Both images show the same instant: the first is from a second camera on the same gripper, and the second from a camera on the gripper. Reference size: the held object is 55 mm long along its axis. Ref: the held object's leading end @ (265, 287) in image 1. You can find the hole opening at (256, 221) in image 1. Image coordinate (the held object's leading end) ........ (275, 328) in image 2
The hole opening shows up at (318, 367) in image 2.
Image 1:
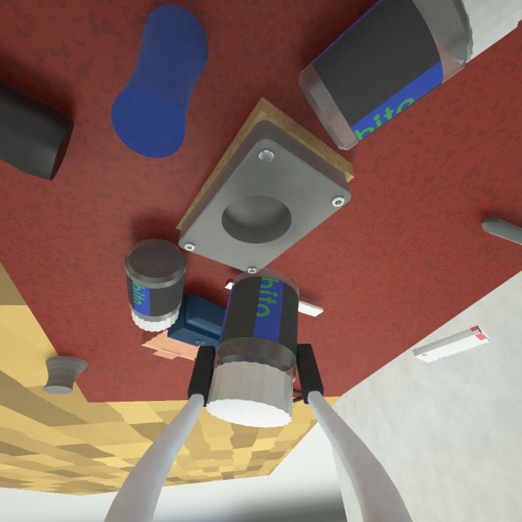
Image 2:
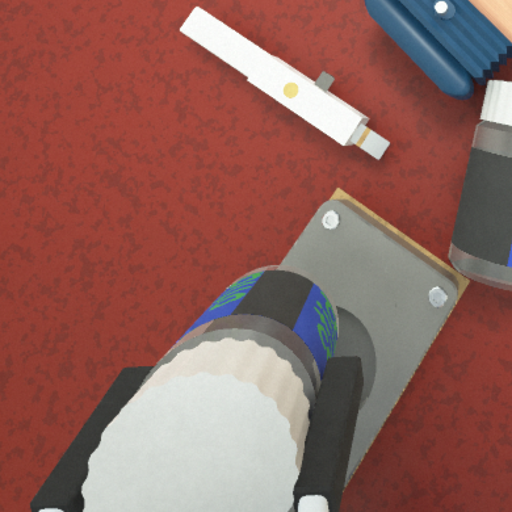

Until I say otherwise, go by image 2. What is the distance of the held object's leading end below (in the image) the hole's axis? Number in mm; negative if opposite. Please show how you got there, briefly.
Leading end at (275, 328), hole at (318, 367)
Gap along the axis ≈ 26.2 mm
Pushed straight in, it lands at (307, 304)
Its miss has a component of 62.8 px up in the image
Scale that way ≈ 3.85 px/mm
Offset = 62.8 / 3.85 = 16.3 mm
Answer: -16.3
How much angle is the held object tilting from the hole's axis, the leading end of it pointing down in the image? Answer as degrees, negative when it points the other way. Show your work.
Leading end at (275, 328)
50 mm back along its center line: (204, 460)
If it were straight, that would be at (158, 414)
The difference has a component of 49.1 px down in the image
At about 7.62 px/mm, that's 49.1 / 7.62 = 6.4 mm
Its back end leans asin(6.4 / 50) = 7° that way, so its leading end points up in the image
Answer: -7
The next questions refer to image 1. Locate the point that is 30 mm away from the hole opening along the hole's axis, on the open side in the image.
(257, 275)
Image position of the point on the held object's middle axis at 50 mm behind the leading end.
(250, 400)
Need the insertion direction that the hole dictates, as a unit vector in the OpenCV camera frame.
[-0.02, -0.82, 0.58]
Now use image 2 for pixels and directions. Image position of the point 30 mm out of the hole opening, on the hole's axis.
(281, 411)
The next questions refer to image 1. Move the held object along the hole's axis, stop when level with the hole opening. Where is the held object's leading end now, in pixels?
(263, 243)
